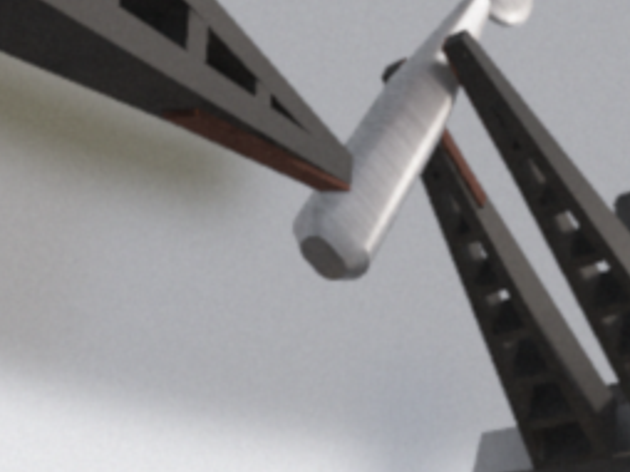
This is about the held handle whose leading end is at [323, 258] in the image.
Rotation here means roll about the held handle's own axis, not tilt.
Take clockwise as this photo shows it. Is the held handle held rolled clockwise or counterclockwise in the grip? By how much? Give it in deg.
Counterclockwise, 12 deg

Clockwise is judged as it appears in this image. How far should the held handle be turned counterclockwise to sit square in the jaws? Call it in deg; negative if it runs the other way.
-12

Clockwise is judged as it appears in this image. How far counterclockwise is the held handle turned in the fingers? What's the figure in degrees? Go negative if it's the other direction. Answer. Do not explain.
12
